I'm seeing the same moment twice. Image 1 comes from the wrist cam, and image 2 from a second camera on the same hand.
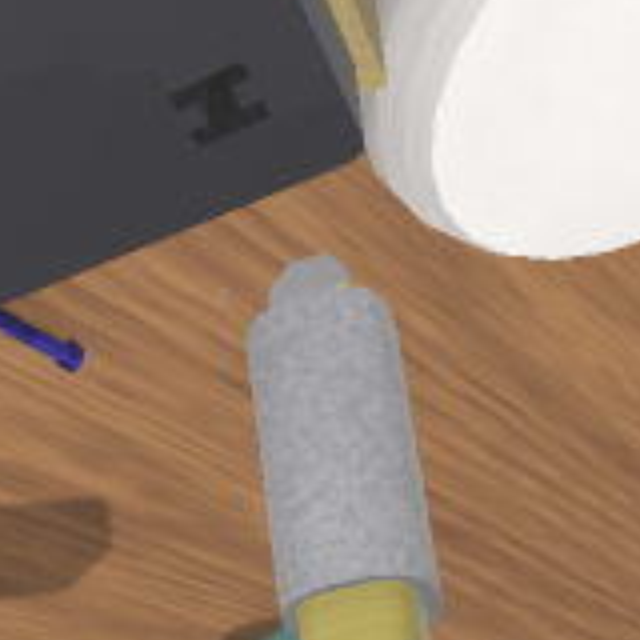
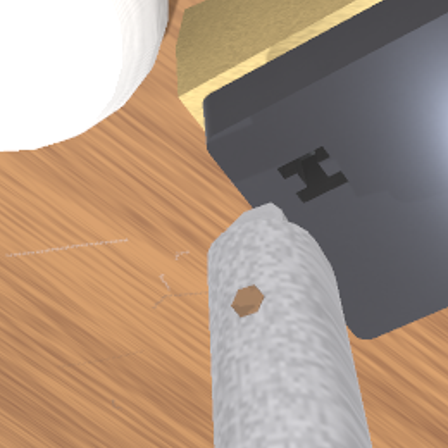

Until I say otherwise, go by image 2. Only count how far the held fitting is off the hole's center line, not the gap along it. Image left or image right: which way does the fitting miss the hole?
Image left
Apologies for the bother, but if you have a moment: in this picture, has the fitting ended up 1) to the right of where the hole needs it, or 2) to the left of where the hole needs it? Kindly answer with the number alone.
2
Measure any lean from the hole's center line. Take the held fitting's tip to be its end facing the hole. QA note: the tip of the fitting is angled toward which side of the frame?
Right
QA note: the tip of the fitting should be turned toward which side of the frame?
Left
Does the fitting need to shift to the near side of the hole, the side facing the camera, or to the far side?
far
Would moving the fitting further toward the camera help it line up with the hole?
No
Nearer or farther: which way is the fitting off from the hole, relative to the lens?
Nearer
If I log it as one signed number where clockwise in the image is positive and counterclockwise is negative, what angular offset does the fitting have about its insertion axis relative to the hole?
5.5°
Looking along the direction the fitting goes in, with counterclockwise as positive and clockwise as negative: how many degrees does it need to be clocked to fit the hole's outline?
5.5°
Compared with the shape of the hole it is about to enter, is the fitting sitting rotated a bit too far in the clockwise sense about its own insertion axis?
Yes
